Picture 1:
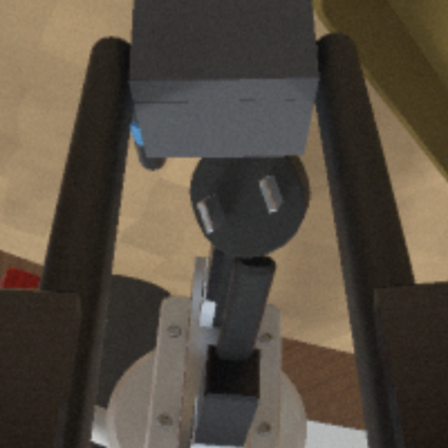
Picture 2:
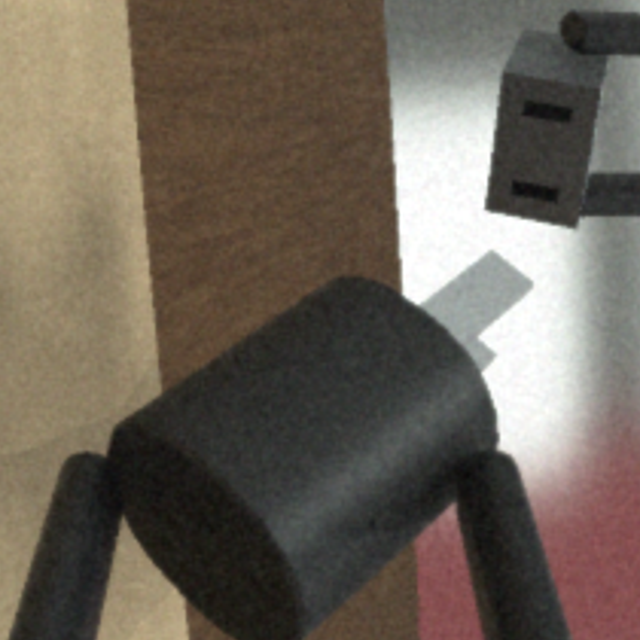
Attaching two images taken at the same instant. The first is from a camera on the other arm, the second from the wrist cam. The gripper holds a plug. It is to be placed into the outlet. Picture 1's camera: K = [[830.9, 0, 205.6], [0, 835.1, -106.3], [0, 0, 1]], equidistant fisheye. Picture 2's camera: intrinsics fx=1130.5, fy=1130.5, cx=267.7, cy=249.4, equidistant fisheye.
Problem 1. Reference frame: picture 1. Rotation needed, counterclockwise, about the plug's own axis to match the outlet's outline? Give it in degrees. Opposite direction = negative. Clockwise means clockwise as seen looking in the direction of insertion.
17
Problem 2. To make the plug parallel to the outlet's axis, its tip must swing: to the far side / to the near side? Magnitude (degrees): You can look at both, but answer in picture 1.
25° to the far side
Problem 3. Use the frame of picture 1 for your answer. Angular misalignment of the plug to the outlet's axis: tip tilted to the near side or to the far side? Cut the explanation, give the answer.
Near side
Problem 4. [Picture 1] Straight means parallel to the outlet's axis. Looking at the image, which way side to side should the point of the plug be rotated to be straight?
Right
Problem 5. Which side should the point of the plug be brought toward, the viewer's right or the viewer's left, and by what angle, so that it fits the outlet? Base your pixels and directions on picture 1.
The viewer's right, 8°
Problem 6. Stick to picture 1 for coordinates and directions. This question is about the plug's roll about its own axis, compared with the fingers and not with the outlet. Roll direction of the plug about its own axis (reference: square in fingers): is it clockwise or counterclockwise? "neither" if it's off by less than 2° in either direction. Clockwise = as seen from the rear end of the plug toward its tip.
Clockwise
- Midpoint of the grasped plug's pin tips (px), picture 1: (236,206)
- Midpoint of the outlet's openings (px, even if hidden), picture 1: (224,111)
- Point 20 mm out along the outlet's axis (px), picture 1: (225,162)
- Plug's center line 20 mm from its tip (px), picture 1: (248,197)
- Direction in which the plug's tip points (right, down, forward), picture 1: [-0.16, -0.26, -0.95]
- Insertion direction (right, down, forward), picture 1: [-0.03, -0.64, -0.76]
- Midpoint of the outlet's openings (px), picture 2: (540,152)
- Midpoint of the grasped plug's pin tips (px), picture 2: (495,305)
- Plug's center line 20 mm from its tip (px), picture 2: (383,396)
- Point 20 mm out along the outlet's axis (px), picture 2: (522,207)
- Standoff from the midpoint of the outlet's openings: 42.7 mm
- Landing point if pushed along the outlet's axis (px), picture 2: (541,165)
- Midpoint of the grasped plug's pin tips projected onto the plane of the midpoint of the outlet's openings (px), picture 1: (238,113)
